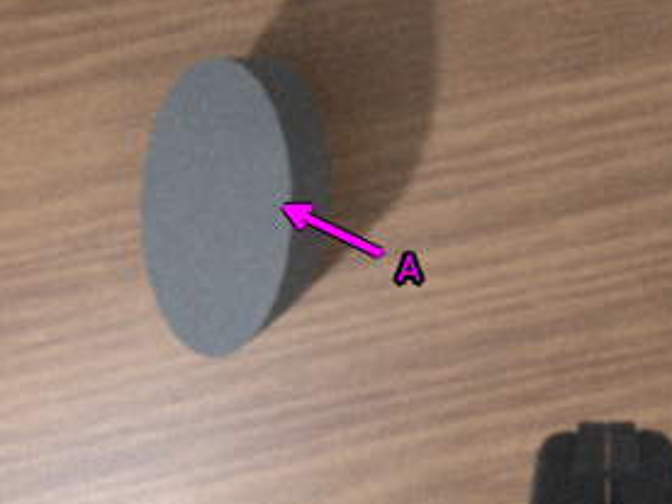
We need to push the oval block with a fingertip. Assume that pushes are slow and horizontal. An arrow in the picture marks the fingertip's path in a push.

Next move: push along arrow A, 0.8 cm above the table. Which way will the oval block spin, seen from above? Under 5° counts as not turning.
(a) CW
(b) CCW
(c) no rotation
c
